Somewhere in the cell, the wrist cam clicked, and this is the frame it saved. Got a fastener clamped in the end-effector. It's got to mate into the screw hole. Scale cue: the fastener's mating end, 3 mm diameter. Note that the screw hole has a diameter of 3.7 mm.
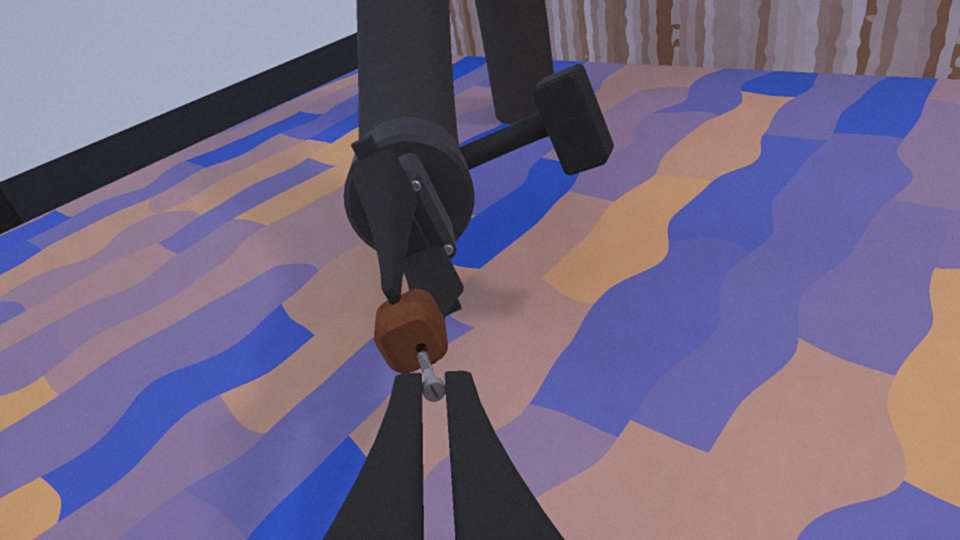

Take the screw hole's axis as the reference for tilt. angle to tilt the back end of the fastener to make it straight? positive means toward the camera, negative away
-7°

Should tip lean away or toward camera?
toward

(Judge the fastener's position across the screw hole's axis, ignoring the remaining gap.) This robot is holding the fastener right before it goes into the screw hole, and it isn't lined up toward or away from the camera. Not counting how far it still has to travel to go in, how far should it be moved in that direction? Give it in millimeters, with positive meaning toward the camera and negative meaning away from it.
-8.1 mm

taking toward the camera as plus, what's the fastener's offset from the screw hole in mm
+8.1 mm

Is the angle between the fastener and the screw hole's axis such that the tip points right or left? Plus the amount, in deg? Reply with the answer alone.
left, 7 deg

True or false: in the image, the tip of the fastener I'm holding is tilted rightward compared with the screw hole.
False

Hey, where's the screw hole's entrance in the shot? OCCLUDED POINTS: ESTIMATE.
(421, 348)

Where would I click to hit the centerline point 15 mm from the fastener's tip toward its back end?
(430, 380)

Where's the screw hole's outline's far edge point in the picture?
(421, 353)

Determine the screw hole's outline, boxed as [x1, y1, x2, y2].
[415, 343, 427, 353]

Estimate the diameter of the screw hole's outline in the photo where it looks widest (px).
12 px

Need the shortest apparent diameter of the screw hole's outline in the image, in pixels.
10 px

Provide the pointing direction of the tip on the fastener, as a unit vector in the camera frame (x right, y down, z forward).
[-0.20, -0.29, 0.94]

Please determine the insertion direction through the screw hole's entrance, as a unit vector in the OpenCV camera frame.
[-0.09, -0.41, 0.91]

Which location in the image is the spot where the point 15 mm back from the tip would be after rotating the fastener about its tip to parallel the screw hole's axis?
(423, 387)

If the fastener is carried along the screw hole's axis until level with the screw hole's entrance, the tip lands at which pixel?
(421, 325)
